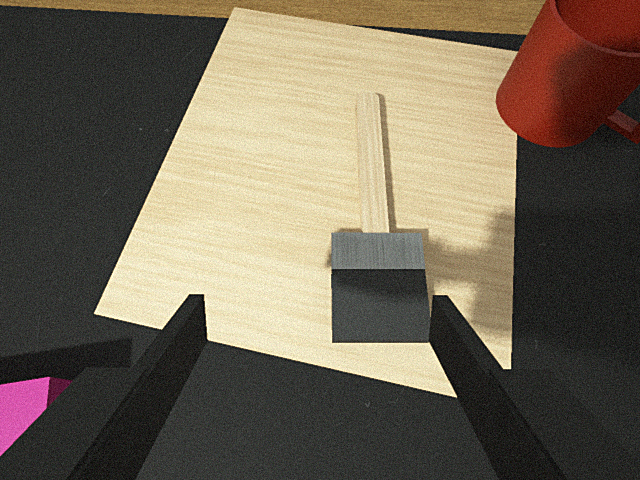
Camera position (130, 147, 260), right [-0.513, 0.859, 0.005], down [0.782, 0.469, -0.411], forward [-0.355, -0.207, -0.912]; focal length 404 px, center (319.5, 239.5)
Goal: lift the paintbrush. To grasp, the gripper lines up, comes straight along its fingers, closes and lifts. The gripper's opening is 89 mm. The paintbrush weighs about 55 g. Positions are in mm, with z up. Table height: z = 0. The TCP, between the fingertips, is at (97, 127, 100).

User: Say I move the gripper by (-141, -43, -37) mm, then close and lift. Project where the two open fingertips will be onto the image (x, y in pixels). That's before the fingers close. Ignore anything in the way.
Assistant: (303, 103) and (445, 104)

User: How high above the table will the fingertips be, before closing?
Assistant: 64 mm

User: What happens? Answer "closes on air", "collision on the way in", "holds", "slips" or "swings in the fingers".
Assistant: closes on air
